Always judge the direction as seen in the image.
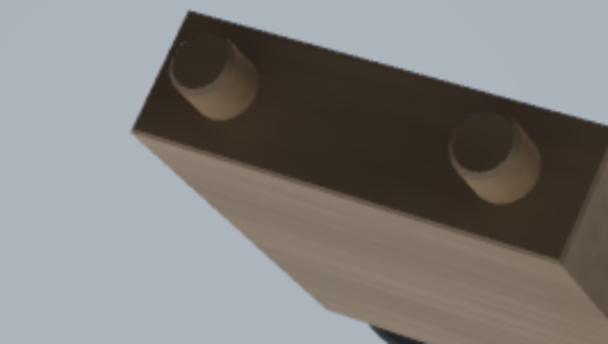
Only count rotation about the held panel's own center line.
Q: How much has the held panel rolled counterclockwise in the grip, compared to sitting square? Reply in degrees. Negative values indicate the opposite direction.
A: +17
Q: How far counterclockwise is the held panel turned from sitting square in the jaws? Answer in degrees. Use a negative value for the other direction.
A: +17
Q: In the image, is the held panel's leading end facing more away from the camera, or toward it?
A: toward
